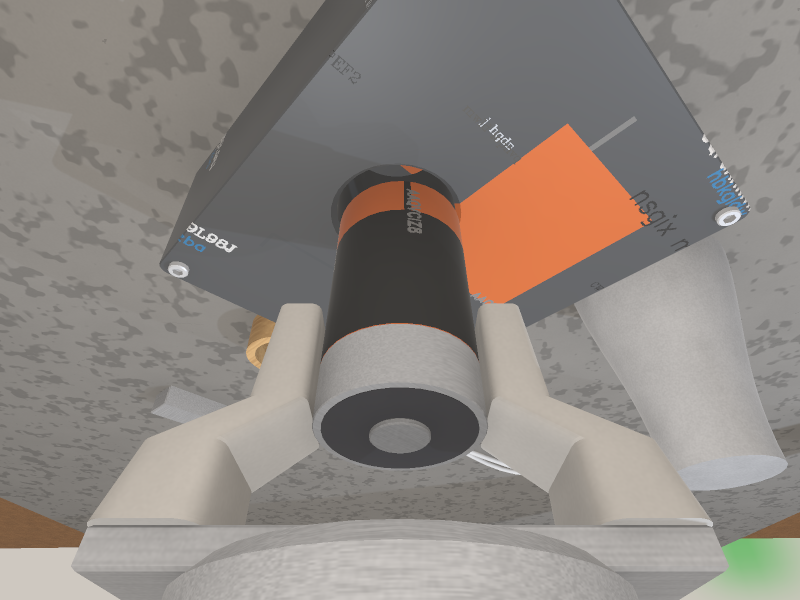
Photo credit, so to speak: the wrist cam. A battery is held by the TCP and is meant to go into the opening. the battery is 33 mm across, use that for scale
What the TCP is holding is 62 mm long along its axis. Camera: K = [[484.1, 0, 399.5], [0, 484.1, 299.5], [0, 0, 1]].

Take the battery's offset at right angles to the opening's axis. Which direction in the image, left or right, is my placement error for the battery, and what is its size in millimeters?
Right, 1.1 mm
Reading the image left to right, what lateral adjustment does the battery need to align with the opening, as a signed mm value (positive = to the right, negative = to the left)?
-1.1 mm
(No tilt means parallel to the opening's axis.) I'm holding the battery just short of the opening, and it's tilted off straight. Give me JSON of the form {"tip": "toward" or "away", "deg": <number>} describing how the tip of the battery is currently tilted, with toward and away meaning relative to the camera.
{"tip": "away", "deg": 6}
